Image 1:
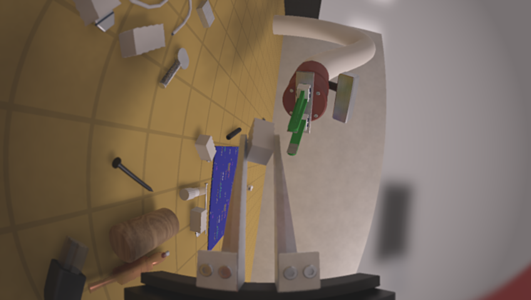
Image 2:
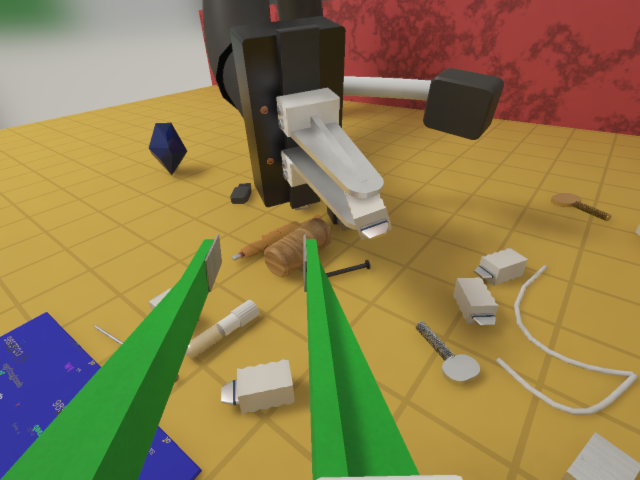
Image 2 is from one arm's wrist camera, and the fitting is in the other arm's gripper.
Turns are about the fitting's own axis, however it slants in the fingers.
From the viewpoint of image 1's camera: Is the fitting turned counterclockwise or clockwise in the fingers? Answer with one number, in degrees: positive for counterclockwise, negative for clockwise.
-19.1
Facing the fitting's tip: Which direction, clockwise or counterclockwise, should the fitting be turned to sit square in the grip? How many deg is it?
Clockwise, 19.1°
